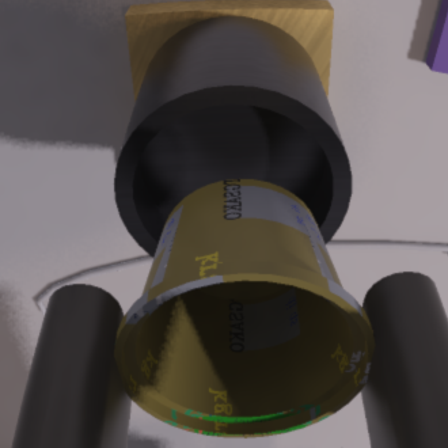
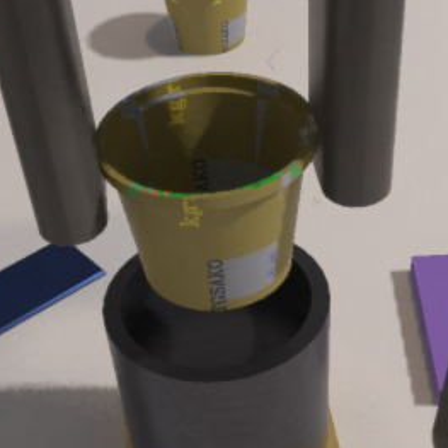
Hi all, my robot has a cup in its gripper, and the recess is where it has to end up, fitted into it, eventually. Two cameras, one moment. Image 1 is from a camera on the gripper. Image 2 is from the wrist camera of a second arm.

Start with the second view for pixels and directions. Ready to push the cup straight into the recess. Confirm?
Yes. It's lined up and straight, so guide it straight in.
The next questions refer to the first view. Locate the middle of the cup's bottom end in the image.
(240, 244)
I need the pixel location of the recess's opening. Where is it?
(233, 195)
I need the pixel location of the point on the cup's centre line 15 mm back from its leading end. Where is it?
(243, 315)
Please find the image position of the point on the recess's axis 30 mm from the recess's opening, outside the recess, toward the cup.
(236, 332)
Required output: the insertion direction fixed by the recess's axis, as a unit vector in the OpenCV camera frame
[-0.04, -0.73, 0.68]
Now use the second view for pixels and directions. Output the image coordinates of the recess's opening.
(215, 297)
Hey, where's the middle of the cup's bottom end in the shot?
(217, 260)
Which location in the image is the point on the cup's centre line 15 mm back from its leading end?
(210, 183)
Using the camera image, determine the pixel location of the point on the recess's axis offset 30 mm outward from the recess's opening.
(200, 149)
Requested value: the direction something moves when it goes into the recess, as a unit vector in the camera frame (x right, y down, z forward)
[0.08, 0.67, 0.73]
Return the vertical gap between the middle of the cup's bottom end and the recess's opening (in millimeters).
10.2
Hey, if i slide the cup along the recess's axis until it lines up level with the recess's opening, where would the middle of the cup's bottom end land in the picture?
(222, 305)
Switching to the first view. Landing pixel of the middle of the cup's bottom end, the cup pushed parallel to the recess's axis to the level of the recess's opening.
(239, 206)
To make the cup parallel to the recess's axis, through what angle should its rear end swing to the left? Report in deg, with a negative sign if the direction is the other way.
0
